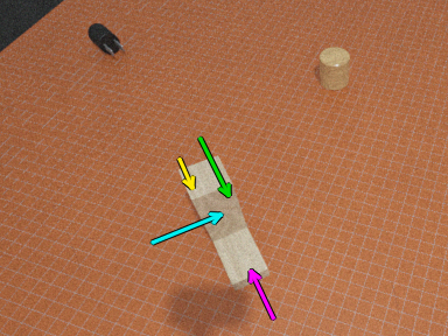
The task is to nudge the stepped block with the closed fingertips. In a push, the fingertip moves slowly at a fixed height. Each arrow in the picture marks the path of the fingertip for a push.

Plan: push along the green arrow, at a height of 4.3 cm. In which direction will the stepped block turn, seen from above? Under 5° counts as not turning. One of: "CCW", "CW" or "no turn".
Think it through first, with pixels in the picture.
The push goes from [200, 138] to [228, 195].
In the picture, it goes mostly down.
The center of mass is at [222, 215]. Projected to the push's height, it's at [217, 204].
The push's line passes right of the center of mass.
Pushing down, right of the center of mass, turns it clockwise.
Answer: CW
